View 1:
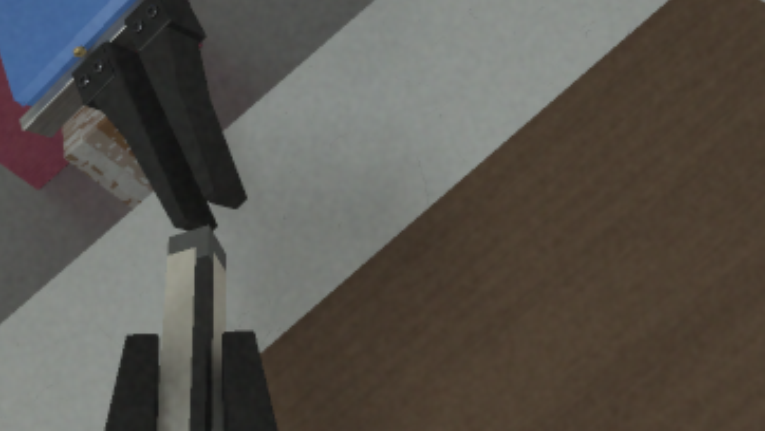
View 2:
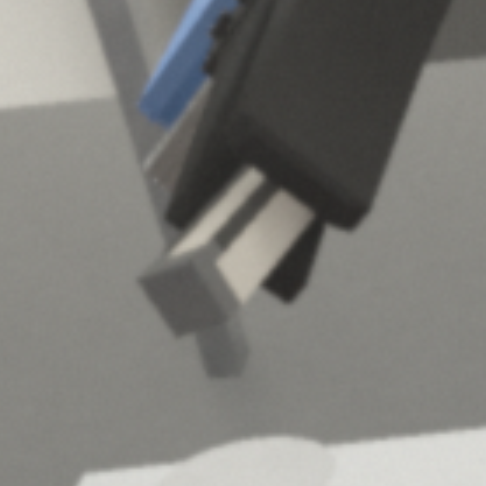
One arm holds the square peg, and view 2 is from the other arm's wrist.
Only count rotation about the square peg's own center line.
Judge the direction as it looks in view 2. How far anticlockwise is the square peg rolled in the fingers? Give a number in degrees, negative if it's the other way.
-24
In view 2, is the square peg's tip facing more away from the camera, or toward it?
Toward
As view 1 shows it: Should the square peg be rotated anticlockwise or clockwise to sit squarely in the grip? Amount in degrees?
24 degrees clockwise
